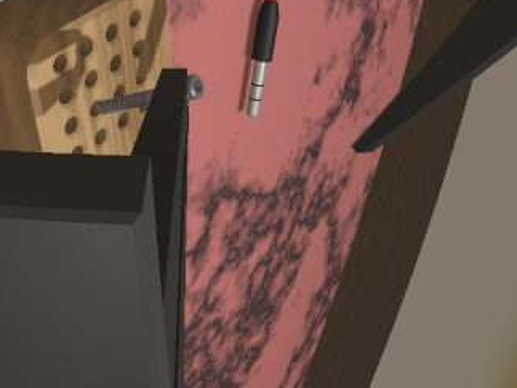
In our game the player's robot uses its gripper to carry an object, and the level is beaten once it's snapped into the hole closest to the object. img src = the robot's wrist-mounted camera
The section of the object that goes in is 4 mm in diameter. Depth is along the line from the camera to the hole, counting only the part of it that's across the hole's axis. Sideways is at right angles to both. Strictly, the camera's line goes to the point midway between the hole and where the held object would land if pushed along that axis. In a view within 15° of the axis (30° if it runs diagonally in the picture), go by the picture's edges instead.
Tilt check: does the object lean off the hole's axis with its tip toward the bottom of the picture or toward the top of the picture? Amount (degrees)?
26.1° down
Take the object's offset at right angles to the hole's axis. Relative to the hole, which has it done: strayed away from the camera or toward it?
away
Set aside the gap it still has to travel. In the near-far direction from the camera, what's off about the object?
It's too far from the camera.
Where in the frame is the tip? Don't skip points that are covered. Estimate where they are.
(101, 107)
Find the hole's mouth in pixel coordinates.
(68, 96)
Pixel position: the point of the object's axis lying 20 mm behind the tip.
(158, 95)
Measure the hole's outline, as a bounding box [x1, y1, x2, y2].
[61, 87, 75, 105]
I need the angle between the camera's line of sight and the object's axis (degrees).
48.8
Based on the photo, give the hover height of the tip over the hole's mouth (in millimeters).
12
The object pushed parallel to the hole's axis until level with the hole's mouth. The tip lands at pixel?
(72, 94)
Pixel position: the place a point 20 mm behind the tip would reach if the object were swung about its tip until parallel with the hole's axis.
(157, 131)
